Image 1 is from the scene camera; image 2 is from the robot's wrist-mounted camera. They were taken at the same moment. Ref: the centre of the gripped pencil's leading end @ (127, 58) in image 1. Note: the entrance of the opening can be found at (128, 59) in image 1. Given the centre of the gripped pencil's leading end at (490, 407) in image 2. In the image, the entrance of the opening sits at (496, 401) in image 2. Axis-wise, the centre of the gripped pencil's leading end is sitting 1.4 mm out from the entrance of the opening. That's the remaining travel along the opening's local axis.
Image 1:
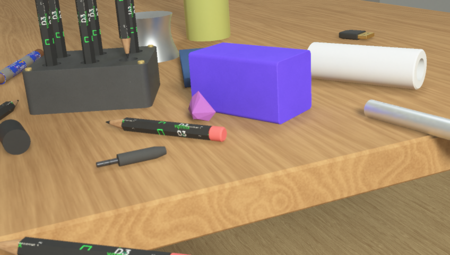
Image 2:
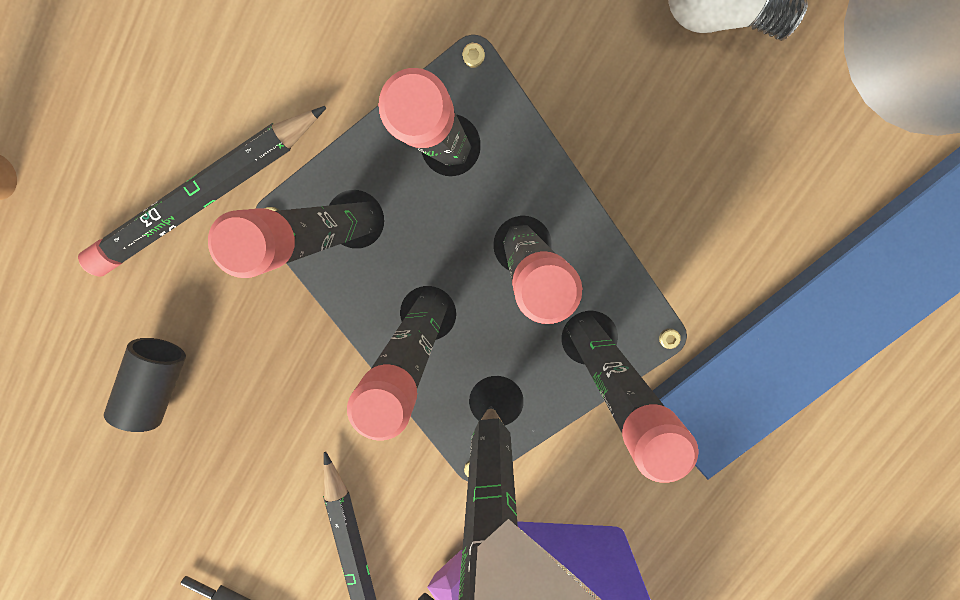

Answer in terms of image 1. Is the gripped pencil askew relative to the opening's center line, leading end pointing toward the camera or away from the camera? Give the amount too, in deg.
0.0°
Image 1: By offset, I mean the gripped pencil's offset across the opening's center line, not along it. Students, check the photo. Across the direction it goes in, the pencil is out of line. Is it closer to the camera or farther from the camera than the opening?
Closer
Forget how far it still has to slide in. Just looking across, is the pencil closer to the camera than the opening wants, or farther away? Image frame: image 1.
closer
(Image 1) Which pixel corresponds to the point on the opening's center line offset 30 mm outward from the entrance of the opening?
(124, 24)
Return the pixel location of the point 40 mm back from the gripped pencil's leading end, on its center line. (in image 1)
(122, 11)
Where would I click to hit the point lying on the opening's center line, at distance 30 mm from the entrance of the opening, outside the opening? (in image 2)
(497, 450)
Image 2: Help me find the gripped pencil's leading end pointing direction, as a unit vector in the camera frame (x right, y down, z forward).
[0.02, -0.21, 0.98]
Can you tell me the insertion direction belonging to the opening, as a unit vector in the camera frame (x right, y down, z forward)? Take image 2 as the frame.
[0.02, -0.21, 0.98]
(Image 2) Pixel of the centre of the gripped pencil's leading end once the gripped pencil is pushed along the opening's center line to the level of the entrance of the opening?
(490, 405)
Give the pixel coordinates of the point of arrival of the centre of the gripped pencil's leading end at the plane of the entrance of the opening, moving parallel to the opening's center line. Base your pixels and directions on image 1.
(128, 59)
